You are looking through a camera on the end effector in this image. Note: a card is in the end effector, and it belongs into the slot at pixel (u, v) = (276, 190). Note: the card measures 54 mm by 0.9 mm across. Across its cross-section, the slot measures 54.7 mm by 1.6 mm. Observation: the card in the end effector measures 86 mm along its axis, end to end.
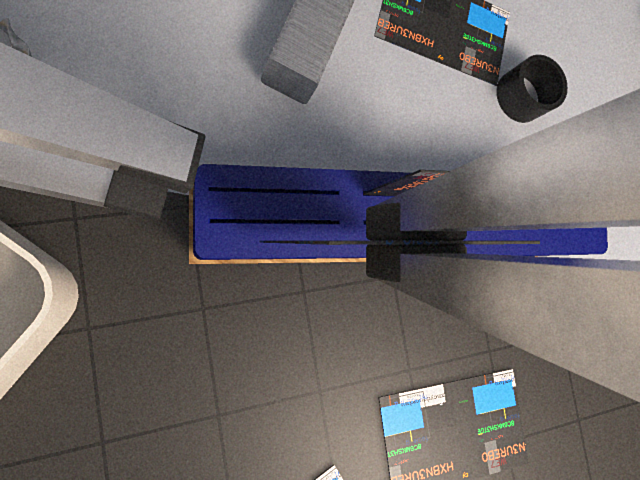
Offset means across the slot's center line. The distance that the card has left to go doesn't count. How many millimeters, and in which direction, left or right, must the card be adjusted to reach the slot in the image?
18.1 mm, left

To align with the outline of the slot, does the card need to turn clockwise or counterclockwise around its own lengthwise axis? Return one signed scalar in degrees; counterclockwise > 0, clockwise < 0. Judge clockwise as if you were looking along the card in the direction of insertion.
0

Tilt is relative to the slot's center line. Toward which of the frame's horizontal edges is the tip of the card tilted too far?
Toward the top edge

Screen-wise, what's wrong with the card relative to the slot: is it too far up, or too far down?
It's too far down on the screen.

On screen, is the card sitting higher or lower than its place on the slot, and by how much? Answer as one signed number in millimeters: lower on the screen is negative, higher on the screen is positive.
-21.4 mm

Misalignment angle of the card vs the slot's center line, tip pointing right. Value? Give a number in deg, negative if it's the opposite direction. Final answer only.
-1

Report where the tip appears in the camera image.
(326, 241)

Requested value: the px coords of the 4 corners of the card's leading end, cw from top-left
(263, 240), (385, 240), (385, 242), (263, 242)

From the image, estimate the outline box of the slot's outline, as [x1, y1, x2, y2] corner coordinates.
[211, 186, 337, 194]

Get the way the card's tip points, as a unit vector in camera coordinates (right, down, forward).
[-0.29, 0.00, 0.96]

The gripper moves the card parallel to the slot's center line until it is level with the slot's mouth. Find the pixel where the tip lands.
(318, 242)

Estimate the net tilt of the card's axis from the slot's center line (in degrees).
3
